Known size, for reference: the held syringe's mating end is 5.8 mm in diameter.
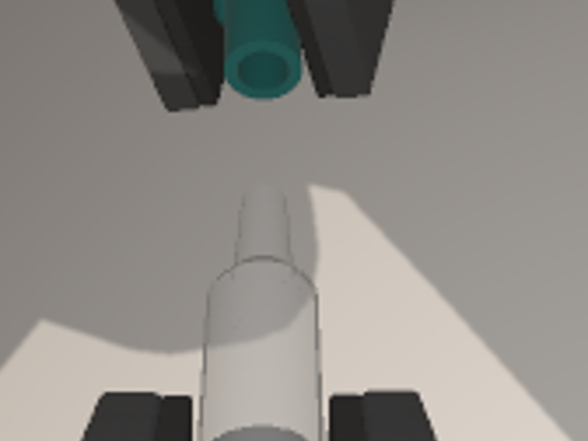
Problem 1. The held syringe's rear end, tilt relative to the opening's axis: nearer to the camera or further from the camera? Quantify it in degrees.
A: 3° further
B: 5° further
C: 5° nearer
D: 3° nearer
C
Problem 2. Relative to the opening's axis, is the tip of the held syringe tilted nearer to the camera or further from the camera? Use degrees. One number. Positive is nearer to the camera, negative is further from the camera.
-5
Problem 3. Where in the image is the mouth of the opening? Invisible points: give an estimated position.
x=263, y=71
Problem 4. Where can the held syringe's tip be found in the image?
x=264, y=200
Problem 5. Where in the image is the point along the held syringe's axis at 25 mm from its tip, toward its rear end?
x=261, y=398
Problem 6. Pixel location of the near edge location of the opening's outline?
x=262, y=51
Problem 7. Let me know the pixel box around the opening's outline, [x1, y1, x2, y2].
[237, 51, 288, 90]
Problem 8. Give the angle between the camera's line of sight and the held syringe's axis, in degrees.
43°
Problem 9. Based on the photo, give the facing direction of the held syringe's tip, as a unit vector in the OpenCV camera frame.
[-0.05, -0.63, 0.77]
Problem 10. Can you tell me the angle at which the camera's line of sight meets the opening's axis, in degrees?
41°
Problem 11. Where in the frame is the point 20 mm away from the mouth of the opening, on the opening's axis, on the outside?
x=264, y=196
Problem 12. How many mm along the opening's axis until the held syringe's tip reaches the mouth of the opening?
21 mm
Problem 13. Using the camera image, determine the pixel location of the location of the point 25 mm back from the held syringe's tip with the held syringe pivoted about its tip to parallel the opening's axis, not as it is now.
x=266, y=413
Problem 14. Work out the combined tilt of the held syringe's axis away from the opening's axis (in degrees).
5°
